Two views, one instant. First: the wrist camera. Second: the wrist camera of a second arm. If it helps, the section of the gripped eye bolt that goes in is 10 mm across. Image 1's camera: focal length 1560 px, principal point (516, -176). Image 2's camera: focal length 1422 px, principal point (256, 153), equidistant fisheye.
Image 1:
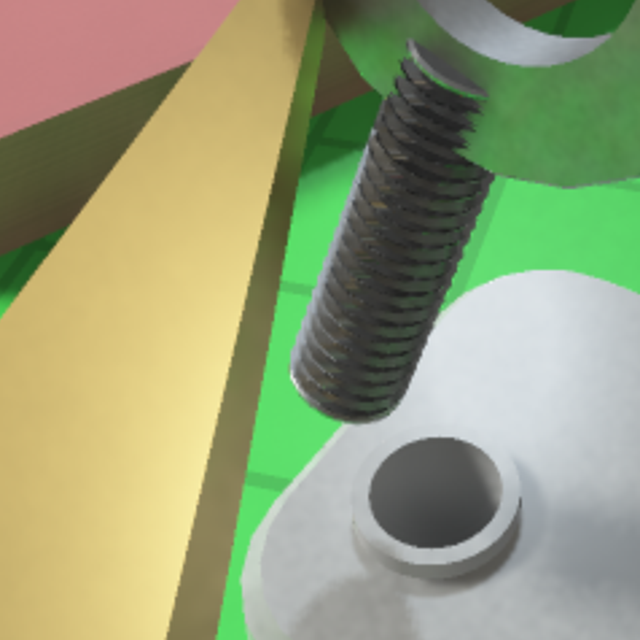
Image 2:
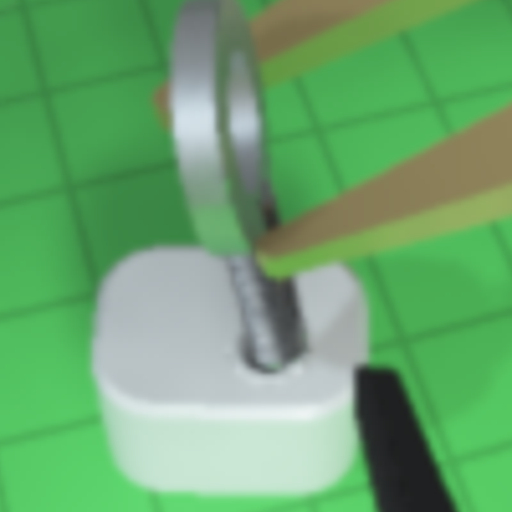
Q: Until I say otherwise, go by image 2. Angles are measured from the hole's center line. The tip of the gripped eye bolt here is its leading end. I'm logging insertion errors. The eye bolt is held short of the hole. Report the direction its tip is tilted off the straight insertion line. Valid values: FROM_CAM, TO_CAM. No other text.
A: TO_CAM
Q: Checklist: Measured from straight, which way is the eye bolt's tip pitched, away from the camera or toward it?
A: The tip is pitched 17° toward the camera.
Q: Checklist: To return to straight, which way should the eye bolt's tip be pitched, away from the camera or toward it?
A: The tip should be pitched 17° away from the camera.
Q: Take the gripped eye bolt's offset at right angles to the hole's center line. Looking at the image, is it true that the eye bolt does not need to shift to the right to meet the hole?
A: Yes
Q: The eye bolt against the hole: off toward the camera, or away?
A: toward the camera
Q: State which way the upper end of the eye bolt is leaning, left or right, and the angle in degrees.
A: Left, 11 degrees
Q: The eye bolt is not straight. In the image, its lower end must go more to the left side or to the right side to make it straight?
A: left
